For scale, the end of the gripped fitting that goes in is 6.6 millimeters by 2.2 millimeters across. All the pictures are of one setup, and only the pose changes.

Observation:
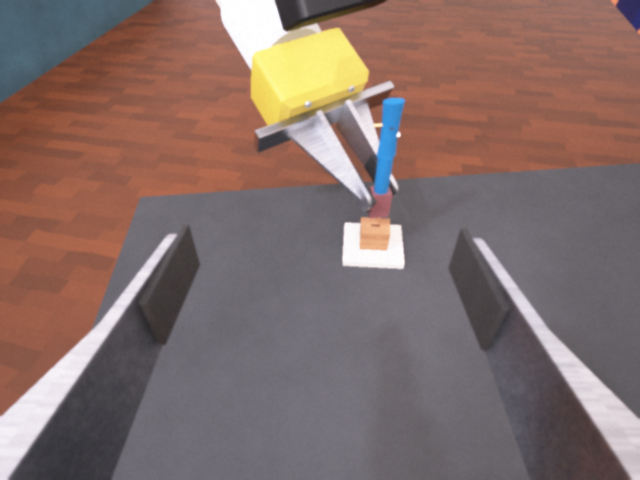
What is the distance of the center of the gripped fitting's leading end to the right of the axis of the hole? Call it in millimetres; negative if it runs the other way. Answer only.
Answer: 0.1
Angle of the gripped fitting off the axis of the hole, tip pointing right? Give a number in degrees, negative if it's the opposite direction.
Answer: 0
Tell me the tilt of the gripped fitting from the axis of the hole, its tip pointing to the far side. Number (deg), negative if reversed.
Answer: 0
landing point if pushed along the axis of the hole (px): [375, 225]

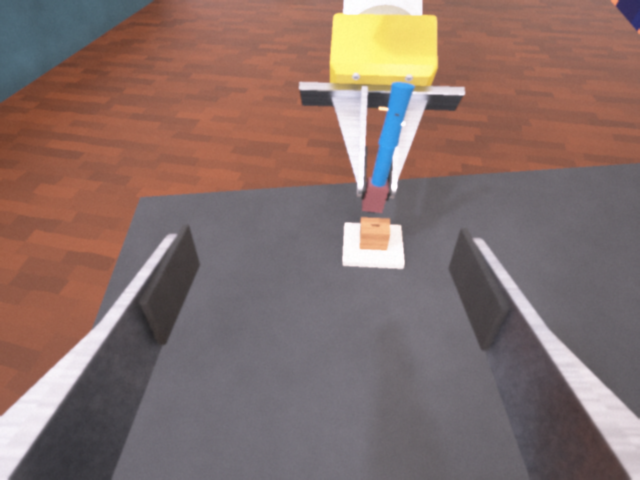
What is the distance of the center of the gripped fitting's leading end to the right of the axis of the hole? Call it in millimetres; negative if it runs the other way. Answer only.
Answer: -4.6
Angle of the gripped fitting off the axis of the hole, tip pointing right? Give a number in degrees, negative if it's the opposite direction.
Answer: -5
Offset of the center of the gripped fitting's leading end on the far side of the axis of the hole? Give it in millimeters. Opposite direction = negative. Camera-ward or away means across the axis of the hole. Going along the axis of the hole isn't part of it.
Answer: -4.3
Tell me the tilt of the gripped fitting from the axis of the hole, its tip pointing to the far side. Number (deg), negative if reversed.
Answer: -3
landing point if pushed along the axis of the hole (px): [368, 228]

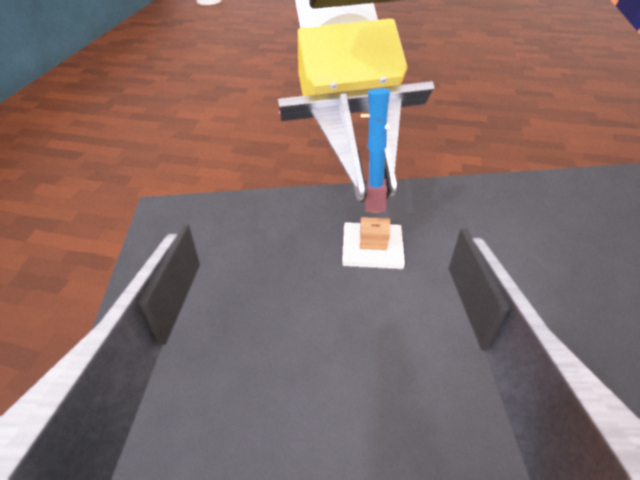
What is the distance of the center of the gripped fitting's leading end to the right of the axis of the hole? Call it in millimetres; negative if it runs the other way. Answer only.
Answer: -1.6
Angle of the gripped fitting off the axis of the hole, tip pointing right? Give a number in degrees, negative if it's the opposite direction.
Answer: 4
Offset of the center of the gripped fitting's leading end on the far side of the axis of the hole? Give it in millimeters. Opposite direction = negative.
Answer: 1.9
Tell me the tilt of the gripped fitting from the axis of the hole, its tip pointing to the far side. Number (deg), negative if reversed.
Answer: -1
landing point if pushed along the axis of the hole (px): [373, 222]

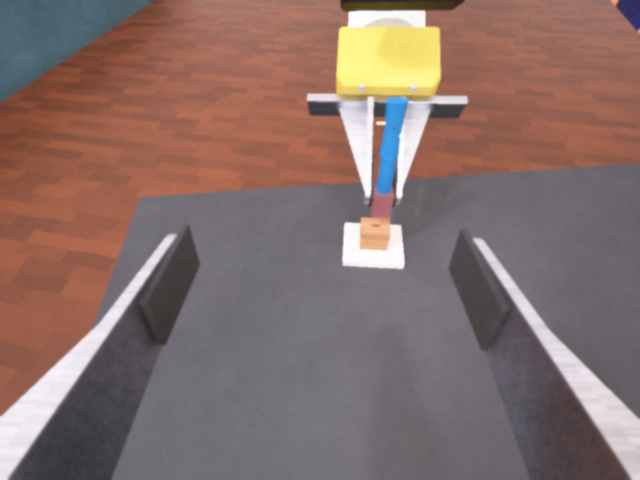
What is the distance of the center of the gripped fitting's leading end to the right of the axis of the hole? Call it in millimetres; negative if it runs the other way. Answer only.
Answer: 1.9
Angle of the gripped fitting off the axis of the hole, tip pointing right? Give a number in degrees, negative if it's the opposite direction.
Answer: 0
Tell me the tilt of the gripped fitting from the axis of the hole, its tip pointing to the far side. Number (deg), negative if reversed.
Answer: -1
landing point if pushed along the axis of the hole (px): [378, 225]

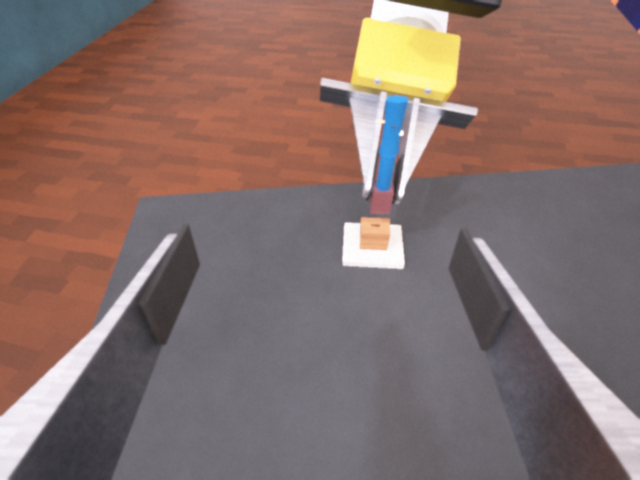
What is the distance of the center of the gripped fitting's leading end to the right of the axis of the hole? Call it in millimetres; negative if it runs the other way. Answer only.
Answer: 1.2
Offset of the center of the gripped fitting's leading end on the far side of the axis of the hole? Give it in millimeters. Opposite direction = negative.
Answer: 1.9
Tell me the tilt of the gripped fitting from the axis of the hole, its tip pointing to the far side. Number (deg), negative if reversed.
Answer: 3
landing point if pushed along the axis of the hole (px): [377, 223]

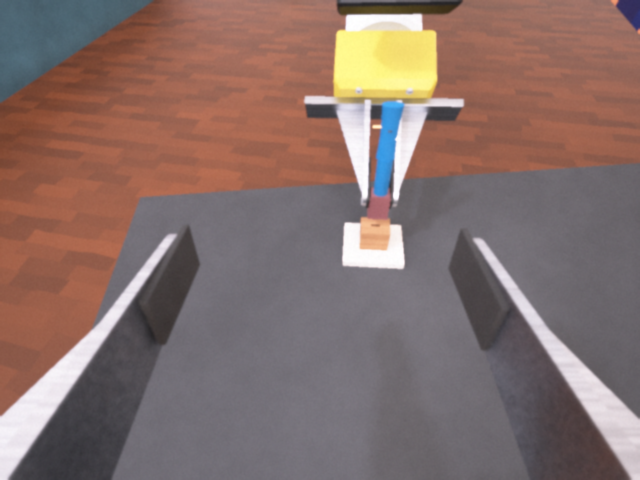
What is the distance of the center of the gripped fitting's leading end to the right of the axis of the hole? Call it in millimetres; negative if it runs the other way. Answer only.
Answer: 0.0
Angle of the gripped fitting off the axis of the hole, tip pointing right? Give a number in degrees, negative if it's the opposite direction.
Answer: 0
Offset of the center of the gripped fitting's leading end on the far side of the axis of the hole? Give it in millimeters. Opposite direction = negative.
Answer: 0.0
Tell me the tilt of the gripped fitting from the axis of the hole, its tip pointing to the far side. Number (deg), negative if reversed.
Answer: 0
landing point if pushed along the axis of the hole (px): [375, 225]

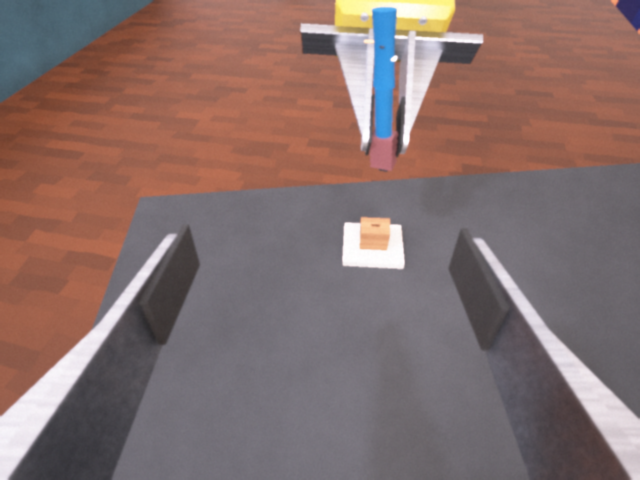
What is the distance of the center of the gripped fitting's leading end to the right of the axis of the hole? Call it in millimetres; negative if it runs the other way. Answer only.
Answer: -0.2
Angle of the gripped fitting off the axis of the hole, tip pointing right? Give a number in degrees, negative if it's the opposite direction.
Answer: 6
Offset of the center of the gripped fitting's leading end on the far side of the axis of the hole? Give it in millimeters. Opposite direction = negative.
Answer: 1.3
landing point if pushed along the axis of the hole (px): [375, 223]

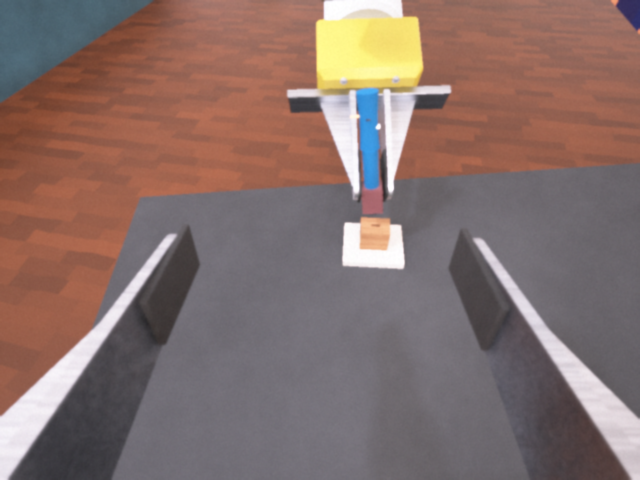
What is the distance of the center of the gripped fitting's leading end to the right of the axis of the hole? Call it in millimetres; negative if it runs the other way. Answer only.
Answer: -2.9
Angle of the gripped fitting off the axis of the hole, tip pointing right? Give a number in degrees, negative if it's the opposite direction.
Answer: 7
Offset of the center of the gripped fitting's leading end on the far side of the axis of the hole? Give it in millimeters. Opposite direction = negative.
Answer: -3.4
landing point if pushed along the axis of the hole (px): [371, 228]
